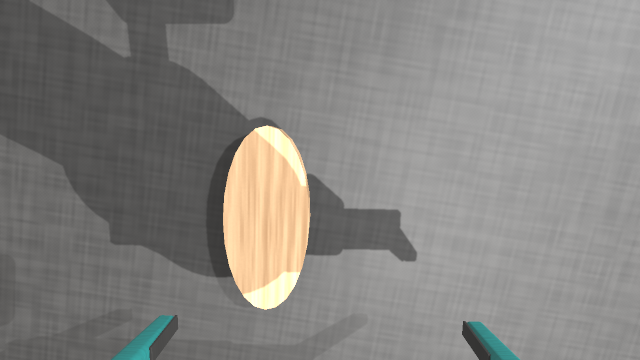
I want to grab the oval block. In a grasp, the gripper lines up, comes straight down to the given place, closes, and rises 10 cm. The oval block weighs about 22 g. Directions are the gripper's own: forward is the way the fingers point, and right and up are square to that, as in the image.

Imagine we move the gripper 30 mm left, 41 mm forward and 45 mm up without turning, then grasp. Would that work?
Yes

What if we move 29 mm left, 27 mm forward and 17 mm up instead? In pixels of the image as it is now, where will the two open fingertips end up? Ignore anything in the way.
(140, 254) and (378, 258)
